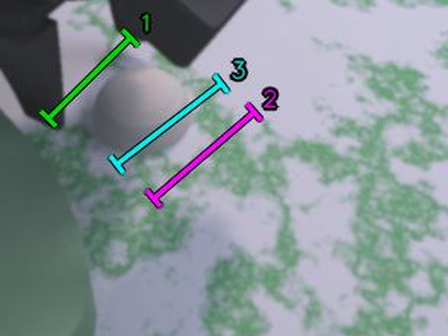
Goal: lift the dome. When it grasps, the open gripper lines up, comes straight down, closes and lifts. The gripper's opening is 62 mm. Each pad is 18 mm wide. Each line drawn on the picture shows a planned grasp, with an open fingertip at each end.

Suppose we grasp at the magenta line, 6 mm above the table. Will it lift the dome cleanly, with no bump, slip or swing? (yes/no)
no
